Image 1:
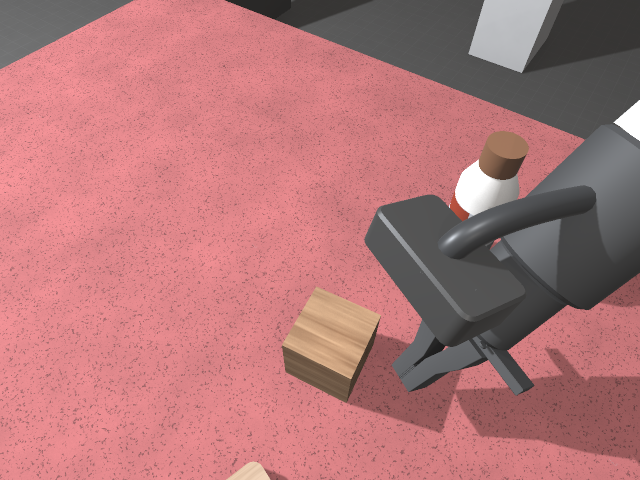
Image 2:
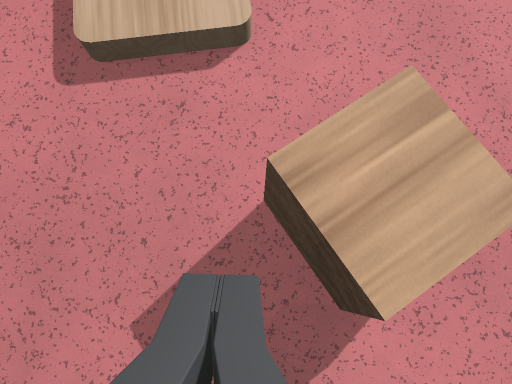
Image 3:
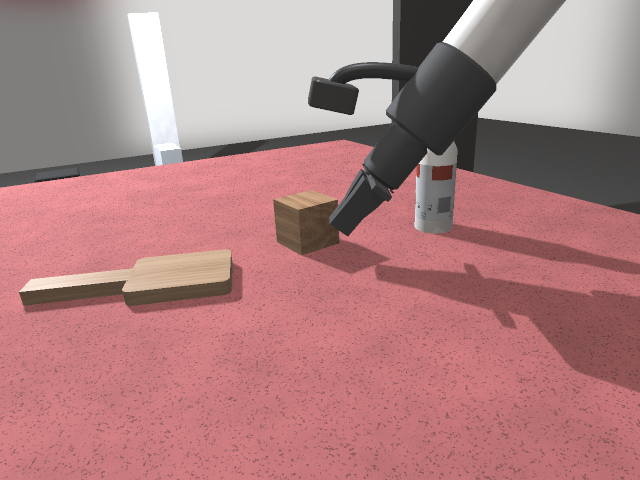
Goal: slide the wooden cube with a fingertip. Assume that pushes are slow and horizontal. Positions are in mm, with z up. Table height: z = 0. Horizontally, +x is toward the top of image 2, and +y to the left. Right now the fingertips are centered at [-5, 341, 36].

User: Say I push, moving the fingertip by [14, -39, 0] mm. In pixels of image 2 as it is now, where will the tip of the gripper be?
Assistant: [351, 256]

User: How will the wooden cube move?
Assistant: It slides, and turns counterclockwise by about 15° (seen from above).

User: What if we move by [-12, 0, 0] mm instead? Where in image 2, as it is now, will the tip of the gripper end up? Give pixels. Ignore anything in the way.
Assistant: [220, 352]

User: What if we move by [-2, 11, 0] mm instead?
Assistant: [181, 313]

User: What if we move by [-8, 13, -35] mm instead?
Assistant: [193, 325]
